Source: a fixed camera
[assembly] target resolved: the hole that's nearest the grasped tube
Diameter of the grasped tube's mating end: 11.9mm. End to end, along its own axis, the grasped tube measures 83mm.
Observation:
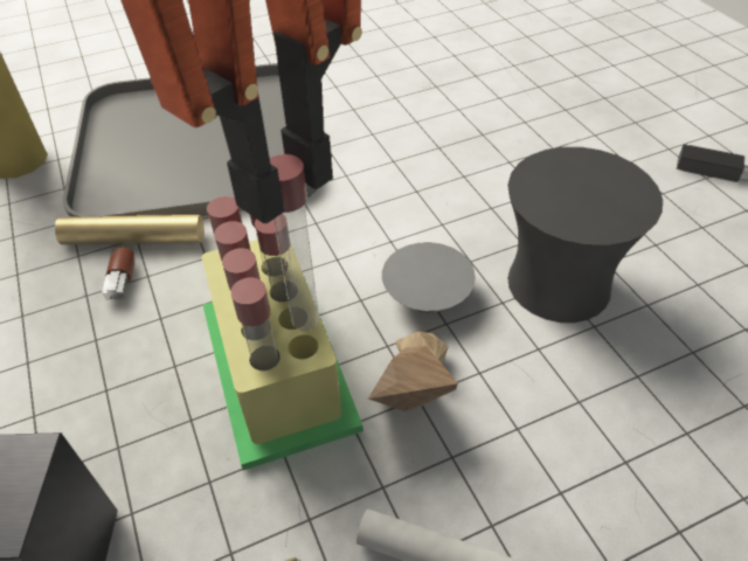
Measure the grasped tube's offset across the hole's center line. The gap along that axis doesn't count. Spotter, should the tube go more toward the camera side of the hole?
No
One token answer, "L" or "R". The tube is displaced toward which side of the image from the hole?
R
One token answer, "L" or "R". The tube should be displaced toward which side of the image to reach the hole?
L
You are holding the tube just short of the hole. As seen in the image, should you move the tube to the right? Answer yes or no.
No
